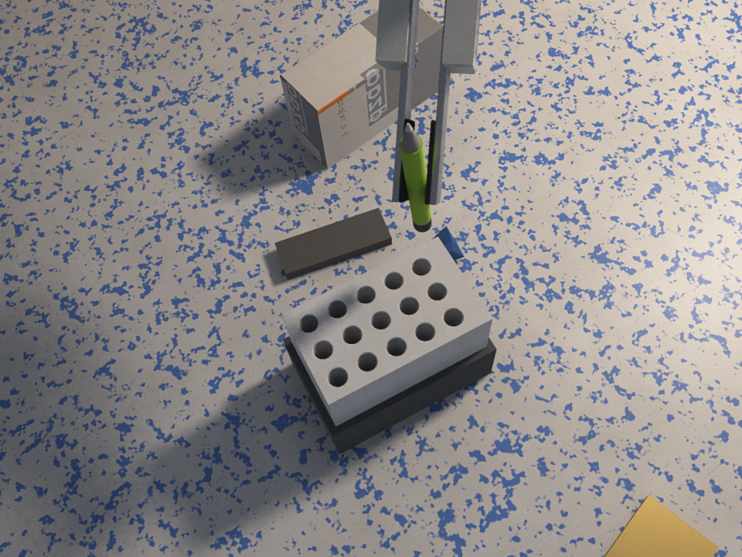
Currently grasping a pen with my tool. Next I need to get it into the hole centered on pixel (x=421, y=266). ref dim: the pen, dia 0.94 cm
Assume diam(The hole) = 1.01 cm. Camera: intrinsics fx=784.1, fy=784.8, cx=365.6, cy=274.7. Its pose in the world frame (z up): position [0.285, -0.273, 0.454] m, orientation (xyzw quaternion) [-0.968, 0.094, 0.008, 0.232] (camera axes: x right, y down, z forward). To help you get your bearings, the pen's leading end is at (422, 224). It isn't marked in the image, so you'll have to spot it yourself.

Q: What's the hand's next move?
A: Swing the pen's tail end 3.3° to the right and 8.3° further from the camera, pivoting on its leading end. Move the pen 0.6 mm to the left and 6.4 mm nearer to the camera. Then push it straight in.

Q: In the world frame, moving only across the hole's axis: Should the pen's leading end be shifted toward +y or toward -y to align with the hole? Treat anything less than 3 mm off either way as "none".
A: -y

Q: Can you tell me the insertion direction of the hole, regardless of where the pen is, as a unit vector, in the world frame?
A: [0.00, 0.00, -1.00]

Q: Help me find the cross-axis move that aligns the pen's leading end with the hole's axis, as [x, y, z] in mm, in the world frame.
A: [-2.0, -6.1, 0.0]

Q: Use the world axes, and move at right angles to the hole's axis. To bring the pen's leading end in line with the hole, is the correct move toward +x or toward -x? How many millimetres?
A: -x, 2.0 mm

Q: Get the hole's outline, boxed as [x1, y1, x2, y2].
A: [411, 258, 430, 275]

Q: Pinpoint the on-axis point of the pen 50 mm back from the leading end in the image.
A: (416, 182)

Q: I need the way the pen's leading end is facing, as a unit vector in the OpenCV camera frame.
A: [0.12, 0.31, 0.94]

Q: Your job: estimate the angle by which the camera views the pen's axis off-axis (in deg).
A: 22.2°

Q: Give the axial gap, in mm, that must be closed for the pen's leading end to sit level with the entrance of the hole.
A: 34.4 mm

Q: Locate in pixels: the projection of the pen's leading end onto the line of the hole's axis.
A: (421, 235)

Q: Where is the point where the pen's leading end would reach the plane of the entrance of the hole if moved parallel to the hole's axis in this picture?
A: (422, 256)
